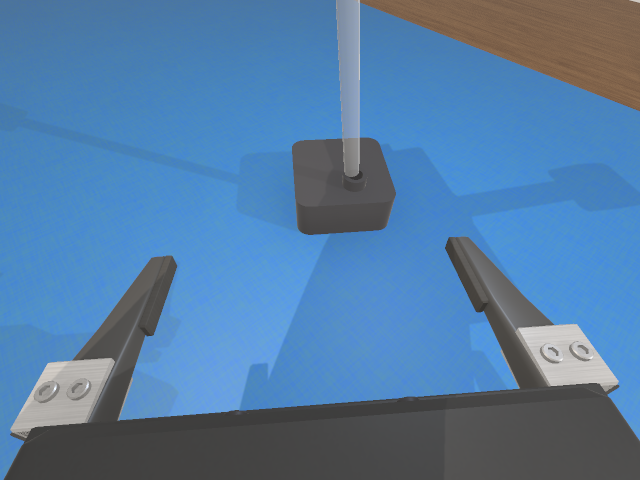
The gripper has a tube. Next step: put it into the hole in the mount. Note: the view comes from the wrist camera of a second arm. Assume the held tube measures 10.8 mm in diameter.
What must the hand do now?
Tilt the tube's tail end 6° right and 5° away from the camera, pivoting on its tip. Move the tube 3 mm right and 1 mm away from the camera. Then push it straight in.
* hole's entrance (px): (355, 174)
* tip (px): (351, 171)
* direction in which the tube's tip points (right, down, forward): [0.10, 0.54, 0.84]
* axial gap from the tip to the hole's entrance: 3 mm
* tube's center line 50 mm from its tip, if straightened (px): (359, 106)
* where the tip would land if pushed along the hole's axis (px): (351, 174)
